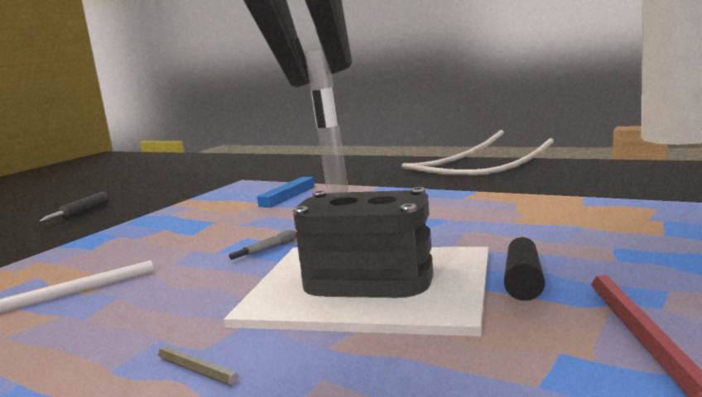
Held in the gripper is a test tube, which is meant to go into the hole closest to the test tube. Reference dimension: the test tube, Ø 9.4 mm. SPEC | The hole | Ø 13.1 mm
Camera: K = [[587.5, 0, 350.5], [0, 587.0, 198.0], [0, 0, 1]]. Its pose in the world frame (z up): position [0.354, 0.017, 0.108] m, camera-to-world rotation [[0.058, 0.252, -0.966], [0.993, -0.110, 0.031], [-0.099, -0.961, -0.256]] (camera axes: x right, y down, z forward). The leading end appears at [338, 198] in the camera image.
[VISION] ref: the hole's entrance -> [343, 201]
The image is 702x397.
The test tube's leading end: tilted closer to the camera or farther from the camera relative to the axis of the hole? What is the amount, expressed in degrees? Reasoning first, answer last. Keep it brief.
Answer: If it were straight, the test tube would be seen about 75° from end-on
It's seen about 76° from end-on
Its rear end leans 76 - 75 = 1° farther from the camera, so its leading end points closer to the camera
Answer: 1° closer

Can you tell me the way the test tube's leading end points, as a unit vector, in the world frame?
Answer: [0.02, 0.04, -1.00]

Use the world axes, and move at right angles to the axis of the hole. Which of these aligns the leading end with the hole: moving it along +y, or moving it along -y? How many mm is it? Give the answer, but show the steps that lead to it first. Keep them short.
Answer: Move right ≈ 2.0 mm, along [0.02, 1.00, 0.00]
Move farther from the camera ≈ 4.5 mm, along [-1.00, 0.02, 0.00]
y: 2.0 × 1.0 + 4.5 × 0.02 = 2.1 mm
Answer: 2.1 mm +y

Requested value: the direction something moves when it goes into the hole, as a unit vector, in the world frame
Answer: [0.00, 0.00, -1.00]

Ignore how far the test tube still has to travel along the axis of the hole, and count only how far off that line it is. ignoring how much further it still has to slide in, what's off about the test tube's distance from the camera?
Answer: it's too close

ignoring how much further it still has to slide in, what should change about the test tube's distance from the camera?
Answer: make it farther

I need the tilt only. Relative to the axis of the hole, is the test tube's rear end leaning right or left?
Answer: left

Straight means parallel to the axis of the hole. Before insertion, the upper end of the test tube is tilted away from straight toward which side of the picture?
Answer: Left

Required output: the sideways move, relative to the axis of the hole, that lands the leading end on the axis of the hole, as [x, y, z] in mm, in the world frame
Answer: [-4.5, 2.0, 0.0]
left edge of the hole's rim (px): [329, 202]
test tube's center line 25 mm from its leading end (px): [330, 141]
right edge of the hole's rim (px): [358, 199]
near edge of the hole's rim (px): [344, 205]
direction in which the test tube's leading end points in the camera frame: [0.14, 0.96, 0.24]

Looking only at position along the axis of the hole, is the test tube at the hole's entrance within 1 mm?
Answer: no
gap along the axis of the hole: 2.9 mm
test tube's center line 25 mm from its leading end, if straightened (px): [332, 141]
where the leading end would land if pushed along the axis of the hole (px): [339, 204]
